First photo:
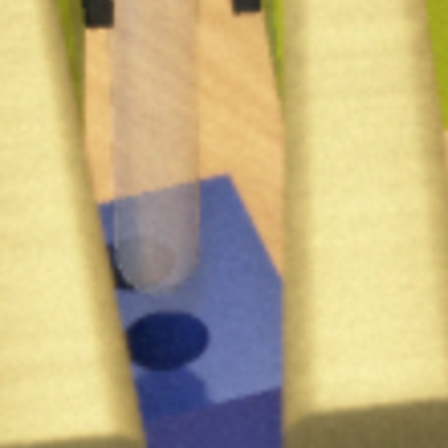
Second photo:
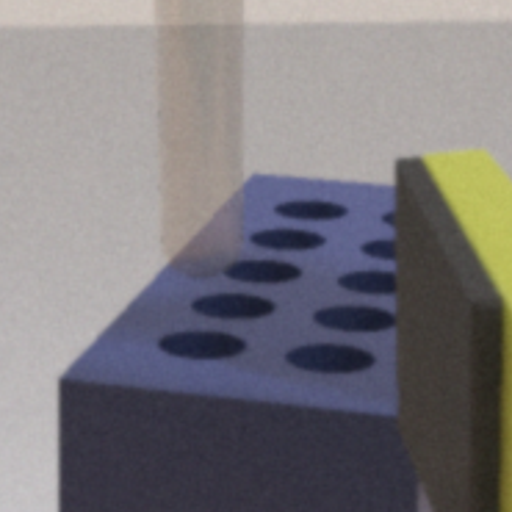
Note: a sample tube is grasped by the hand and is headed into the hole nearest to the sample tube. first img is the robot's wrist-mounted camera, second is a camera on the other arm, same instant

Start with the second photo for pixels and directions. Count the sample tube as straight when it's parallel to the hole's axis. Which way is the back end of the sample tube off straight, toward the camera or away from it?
Toward the camera, by 3°.
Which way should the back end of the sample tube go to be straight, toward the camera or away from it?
Away from the camera, by 3°.
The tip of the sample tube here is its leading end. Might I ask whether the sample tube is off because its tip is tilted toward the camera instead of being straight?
No
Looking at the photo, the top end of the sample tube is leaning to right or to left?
left
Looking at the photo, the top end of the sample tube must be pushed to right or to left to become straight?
right
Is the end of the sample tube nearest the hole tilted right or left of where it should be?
right
